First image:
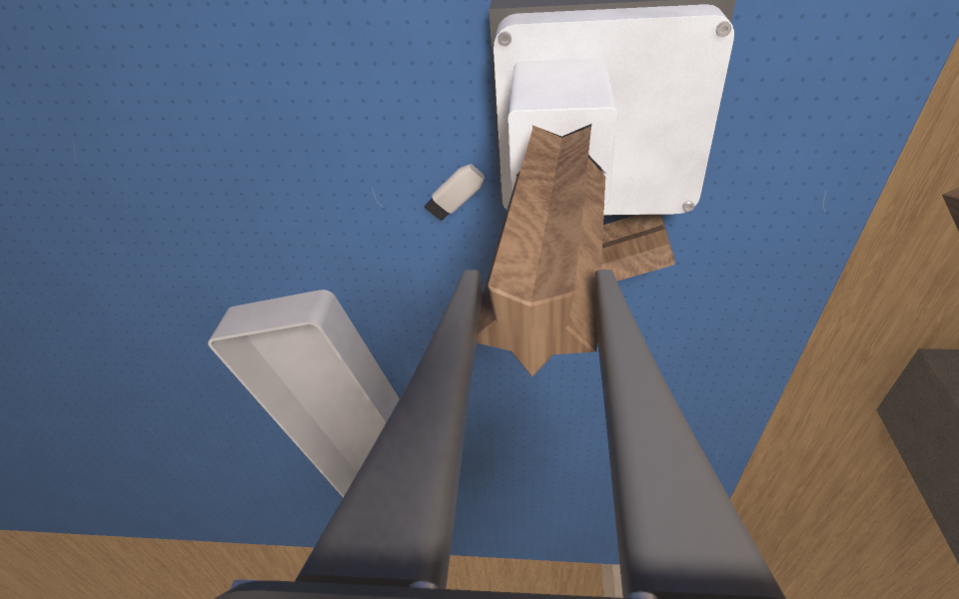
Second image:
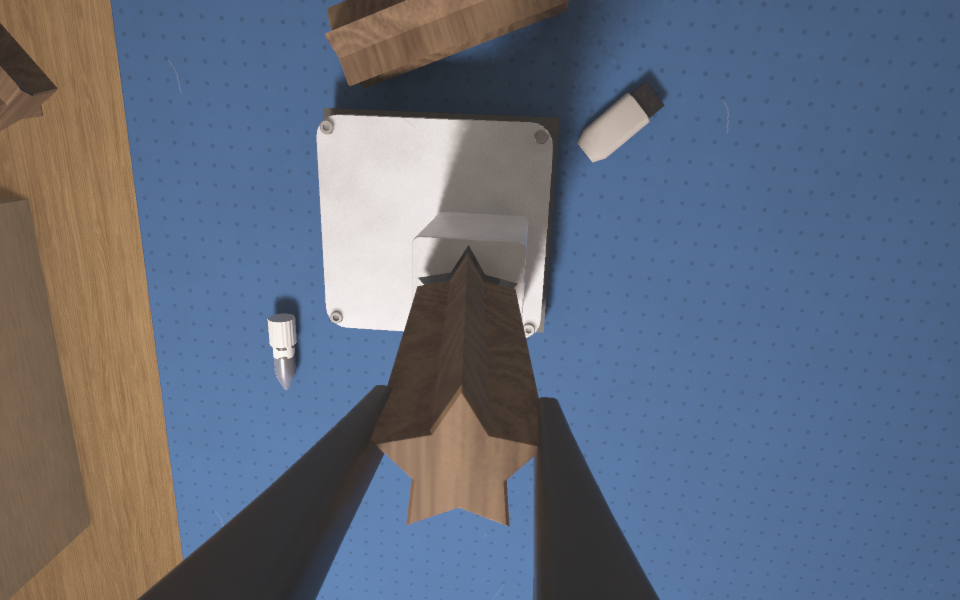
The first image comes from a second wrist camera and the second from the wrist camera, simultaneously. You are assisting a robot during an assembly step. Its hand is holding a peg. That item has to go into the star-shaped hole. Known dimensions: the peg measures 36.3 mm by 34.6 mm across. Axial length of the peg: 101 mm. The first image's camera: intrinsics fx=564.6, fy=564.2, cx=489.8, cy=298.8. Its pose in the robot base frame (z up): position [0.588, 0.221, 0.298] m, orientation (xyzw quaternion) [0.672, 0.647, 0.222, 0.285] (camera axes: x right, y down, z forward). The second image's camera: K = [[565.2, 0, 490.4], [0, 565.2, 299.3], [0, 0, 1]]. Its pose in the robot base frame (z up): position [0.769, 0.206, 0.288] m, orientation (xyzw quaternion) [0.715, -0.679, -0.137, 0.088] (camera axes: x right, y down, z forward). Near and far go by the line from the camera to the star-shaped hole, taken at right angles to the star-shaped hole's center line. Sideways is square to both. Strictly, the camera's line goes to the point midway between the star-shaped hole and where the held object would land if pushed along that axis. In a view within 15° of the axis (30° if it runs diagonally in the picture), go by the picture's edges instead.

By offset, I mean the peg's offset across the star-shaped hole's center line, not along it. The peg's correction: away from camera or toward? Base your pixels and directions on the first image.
Away from the camera.
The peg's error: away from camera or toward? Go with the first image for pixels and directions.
Toward the camera.
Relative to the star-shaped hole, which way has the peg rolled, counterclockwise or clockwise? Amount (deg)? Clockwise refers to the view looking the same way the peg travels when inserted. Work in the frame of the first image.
0 degrees
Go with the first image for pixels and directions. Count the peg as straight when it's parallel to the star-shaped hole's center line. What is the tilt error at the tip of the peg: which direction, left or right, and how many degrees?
Right, 6°
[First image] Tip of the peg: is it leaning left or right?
Right.
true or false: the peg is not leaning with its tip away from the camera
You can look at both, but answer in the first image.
false
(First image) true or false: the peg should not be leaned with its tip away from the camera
true
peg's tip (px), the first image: (561, 161)
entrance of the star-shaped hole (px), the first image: (561, 161)
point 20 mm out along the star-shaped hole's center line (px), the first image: (562, 186)
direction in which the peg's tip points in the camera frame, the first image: [0.18, -0.65, 0.74]
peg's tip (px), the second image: (466, 301)
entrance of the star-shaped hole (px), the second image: (467, 296)
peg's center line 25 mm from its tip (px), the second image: (465, 327)
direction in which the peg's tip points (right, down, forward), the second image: [-0.03, -0.34, 0.94]
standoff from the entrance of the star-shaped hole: 2.7 mm
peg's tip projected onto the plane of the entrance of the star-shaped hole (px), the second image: (467, 299)
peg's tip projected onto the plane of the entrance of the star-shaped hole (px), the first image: (561, 158)
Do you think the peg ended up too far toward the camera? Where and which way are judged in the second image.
No
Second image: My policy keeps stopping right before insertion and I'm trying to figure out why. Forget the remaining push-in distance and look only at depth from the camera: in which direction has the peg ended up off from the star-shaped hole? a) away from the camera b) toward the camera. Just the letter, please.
a
